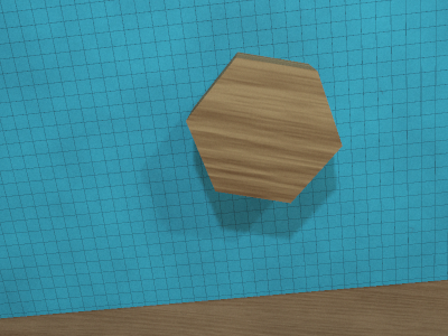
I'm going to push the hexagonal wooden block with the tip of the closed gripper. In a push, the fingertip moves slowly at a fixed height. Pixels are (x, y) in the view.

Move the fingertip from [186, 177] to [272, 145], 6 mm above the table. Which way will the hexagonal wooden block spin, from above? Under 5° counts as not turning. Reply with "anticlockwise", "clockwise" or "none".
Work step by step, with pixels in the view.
In the view, it goes mostly right.
The center of mass is at [263, 125]. Projected to the push's height, it's at [262, 120].
The push's line passes below the center of mass.
Pushing right, below the center of mass, turns it counterclockwise.
Answer: anticlockwise
